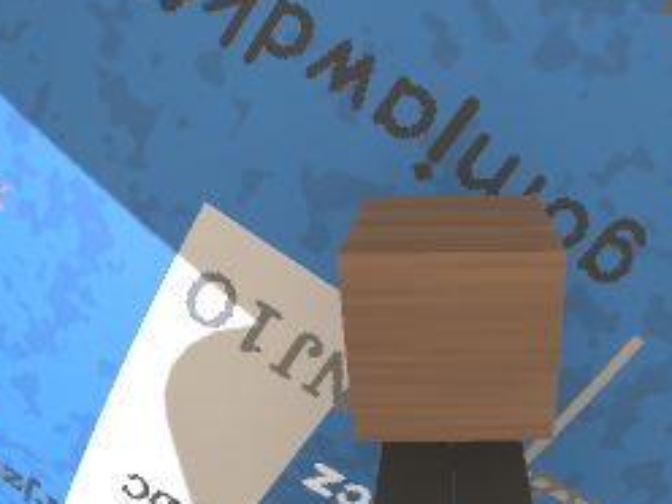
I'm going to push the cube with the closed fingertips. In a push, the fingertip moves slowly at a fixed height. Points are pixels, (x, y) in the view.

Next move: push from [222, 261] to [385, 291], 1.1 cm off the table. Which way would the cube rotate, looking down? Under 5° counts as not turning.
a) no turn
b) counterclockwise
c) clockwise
a
